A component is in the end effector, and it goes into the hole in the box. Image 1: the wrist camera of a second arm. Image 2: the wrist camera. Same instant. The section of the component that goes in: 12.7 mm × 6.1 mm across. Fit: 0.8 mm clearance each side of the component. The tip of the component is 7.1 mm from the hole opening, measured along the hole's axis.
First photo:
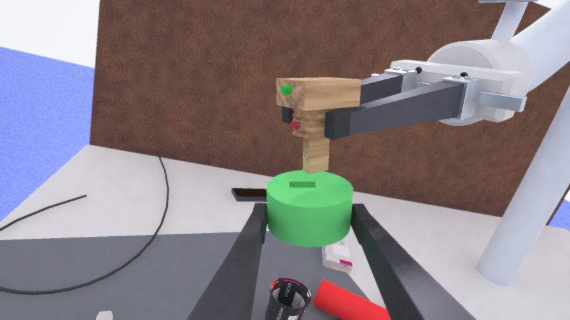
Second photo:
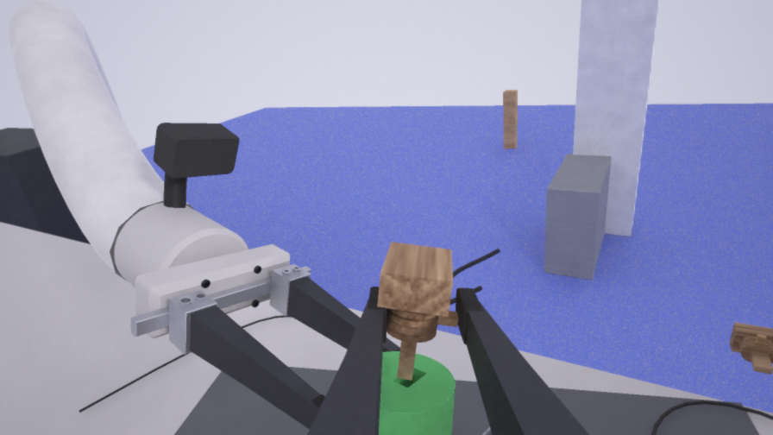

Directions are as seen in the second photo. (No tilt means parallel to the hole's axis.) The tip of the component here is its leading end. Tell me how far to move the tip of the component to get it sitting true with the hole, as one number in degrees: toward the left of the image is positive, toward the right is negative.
-4°
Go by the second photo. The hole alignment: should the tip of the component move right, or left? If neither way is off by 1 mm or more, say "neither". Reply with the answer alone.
Right
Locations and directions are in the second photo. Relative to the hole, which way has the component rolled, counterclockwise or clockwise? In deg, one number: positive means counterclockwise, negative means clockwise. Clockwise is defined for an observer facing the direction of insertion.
32
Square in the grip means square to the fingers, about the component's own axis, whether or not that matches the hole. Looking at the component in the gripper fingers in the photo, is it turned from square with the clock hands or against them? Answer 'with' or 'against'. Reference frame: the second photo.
with
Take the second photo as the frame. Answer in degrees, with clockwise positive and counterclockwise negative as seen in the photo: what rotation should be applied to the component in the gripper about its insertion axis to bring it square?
-6°
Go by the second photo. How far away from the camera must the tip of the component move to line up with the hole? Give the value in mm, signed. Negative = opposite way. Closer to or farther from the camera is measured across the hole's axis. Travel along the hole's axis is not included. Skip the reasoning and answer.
7
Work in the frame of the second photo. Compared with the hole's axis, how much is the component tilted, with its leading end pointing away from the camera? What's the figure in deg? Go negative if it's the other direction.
3
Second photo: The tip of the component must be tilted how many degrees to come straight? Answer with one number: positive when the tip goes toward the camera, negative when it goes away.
+3°
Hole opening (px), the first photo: (302, 184)
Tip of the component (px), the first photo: (315, 170)
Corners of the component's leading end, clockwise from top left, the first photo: (303, 171), (320, 167), (327, 170), (309, 174)
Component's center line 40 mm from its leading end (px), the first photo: (317, 95)
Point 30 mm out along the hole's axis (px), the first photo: (303, 131)
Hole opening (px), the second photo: (410, 377)
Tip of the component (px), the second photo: (405, 370)
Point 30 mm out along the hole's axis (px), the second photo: (413, 311)
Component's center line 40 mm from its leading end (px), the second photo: (416, 280)
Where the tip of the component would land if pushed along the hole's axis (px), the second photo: (404, 386)
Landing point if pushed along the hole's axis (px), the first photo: (314, 182)
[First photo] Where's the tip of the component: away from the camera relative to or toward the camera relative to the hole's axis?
Away
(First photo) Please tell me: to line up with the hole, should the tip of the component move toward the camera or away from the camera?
Toward
